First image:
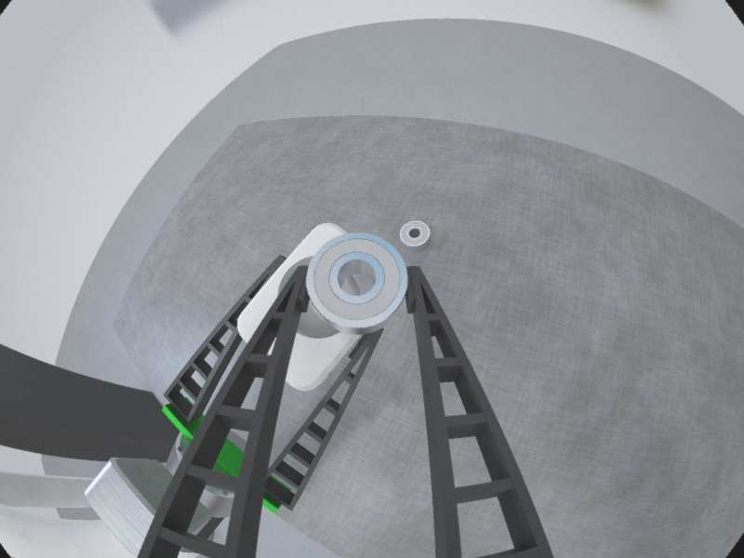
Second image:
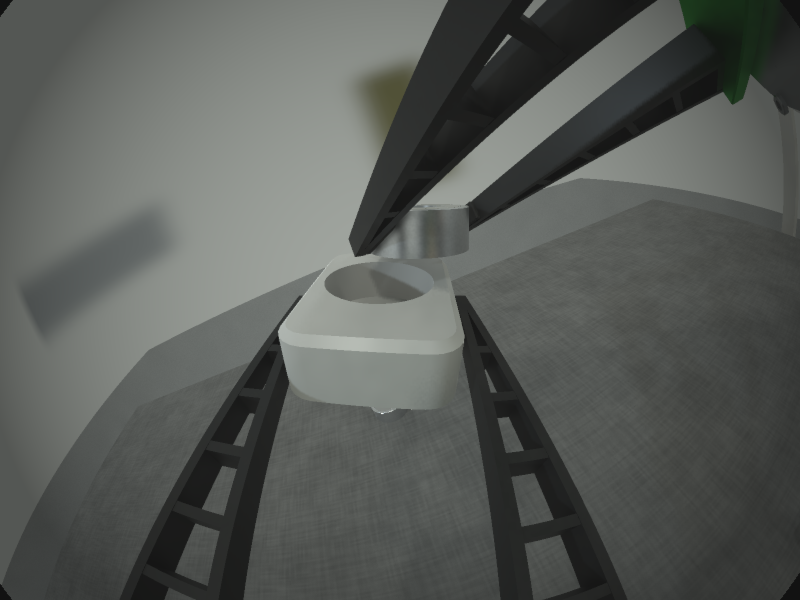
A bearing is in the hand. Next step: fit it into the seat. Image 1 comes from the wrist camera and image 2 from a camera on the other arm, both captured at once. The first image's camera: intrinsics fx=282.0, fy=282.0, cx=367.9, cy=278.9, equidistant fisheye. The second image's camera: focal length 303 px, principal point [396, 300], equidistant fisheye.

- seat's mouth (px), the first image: [317, 295]
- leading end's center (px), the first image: [358, 290]
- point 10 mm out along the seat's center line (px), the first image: [313, 291]
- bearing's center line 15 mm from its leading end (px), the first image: [356, 277]
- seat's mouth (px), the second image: [379, 279]
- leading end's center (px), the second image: [419, 247]
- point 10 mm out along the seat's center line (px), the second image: [378, 250]
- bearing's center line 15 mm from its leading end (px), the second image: [417, 206]
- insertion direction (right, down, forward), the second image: [-0.01, 0.90, 0.44]
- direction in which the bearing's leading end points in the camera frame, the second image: [0.05, 0.94, 0.35]
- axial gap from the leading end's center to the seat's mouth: 8 mm
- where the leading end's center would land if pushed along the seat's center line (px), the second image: [418, 268]
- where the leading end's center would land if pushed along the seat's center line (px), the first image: [359, 293]
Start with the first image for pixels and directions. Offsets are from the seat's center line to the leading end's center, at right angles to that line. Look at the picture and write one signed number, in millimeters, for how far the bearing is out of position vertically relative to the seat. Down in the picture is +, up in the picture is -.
-1 mm
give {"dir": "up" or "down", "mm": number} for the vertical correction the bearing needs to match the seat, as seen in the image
{"dir": "down", "mm": 1}
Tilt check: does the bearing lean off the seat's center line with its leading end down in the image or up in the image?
down
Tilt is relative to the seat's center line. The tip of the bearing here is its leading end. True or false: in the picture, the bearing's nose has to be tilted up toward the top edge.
True
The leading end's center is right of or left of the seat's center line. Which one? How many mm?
right, 18 mm
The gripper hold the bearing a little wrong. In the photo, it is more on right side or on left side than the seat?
Right side
